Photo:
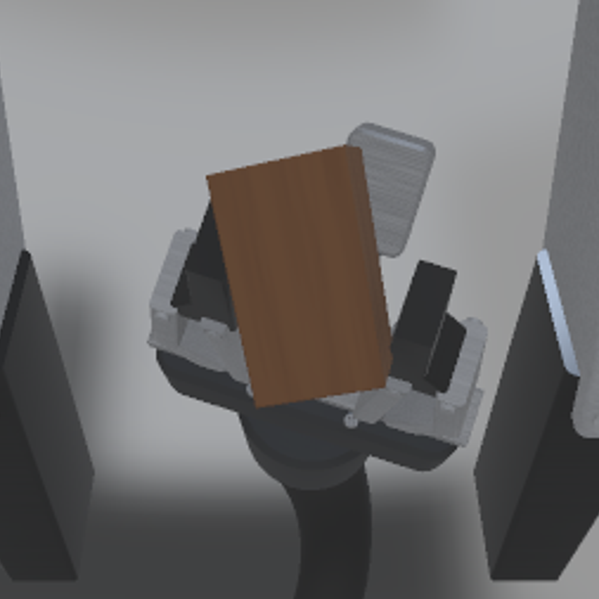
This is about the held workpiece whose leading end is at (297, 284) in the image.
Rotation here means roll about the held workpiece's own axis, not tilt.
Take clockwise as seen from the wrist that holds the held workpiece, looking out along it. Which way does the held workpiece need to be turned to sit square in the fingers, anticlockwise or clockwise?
Anticlockwise
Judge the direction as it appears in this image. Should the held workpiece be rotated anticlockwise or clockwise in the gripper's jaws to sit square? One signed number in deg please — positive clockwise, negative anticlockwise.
+27.4
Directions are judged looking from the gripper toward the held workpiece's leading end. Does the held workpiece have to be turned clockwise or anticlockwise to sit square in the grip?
Anticlockwise
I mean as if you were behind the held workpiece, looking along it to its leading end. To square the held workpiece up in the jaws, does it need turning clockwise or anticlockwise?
Anticlockwise
